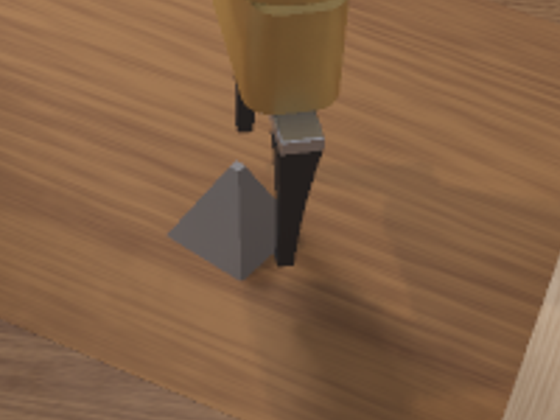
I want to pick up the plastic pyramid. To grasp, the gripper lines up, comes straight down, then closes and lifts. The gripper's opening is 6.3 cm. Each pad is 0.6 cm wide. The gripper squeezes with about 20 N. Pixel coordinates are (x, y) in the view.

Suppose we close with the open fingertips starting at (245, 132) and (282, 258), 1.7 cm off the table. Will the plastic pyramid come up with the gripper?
No
